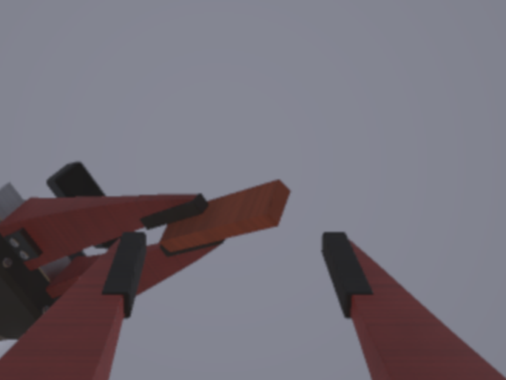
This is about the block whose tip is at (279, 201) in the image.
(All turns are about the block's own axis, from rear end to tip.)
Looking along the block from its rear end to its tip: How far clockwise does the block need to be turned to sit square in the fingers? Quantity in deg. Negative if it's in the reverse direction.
-15

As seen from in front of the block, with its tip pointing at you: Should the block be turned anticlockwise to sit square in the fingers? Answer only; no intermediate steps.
No
